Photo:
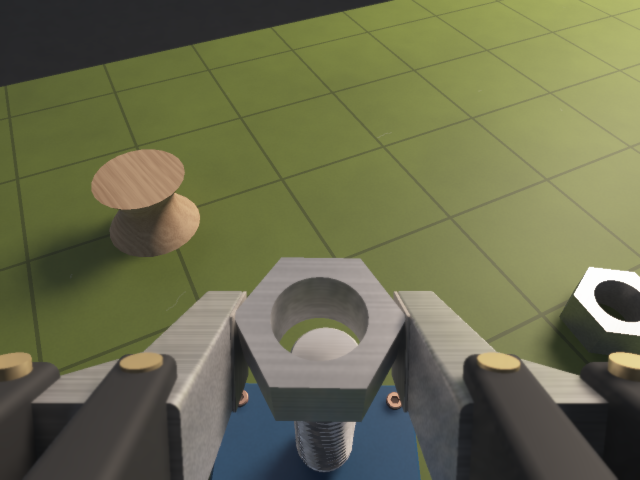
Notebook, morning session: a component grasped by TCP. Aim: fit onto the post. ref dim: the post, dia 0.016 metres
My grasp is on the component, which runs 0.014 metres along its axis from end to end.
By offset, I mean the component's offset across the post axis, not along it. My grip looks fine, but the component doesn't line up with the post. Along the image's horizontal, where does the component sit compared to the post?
To the left of it.
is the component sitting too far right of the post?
no
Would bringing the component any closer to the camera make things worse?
Yes
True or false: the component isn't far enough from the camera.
True
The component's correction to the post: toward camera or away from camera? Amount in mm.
Away from camera, 3 mm.
